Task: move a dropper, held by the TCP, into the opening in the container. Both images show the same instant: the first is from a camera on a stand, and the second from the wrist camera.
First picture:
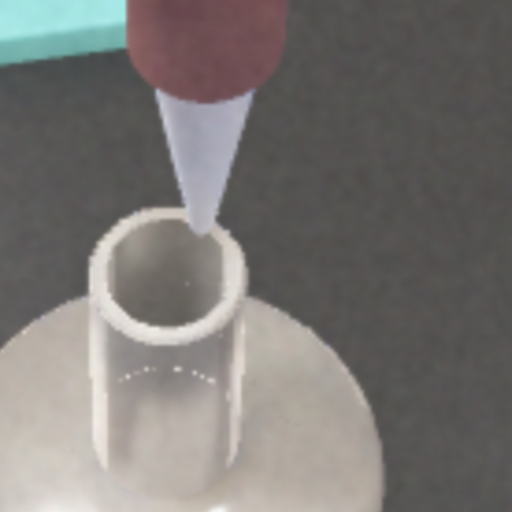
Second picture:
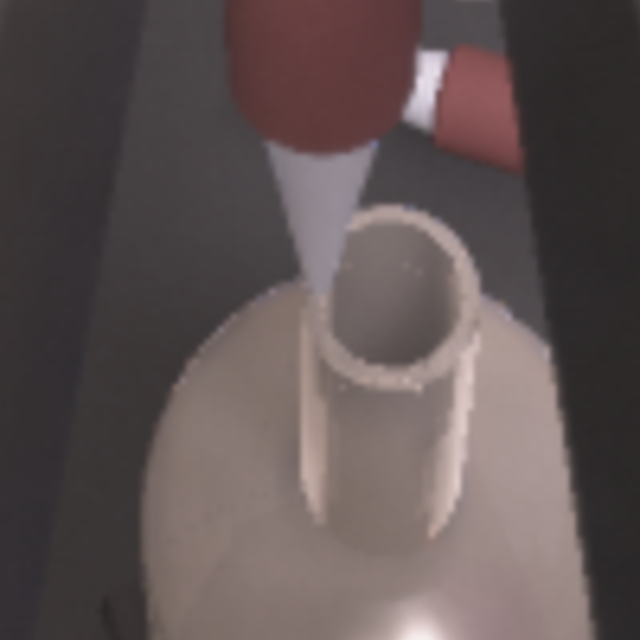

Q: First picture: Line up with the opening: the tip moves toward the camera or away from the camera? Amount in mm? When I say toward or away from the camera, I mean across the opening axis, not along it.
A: 5 mm toward
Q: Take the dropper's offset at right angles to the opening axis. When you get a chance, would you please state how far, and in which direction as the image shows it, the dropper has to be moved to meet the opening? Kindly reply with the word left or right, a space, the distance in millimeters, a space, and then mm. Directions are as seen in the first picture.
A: left 3 mm
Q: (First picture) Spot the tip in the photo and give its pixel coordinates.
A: (201, 225)
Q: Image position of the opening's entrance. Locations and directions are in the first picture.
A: (167, 273)
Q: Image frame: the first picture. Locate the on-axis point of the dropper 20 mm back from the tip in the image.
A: (204, 102)
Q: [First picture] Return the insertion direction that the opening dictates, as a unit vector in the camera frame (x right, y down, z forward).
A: [-0.06, 0.57, 0.82]
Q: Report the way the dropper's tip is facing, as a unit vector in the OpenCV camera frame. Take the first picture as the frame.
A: [-0.06, 0.57, 0.82]
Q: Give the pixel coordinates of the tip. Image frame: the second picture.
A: (319, 283)
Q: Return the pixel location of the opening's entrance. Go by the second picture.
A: (391, 292)
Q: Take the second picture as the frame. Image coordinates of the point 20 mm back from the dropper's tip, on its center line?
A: (321, 142)
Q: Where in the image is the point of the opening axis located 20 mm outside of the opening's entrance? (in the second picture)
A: (399, 151)
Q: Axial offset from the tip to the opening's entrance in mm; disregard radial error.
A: 0 mm
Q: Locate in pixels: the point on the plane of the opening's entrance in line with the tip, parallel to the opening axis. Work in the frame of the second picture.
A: (319, 284)
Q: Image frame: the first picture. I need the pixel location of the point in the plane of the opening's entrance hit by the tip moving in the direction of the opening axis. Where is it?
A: (201, 225)
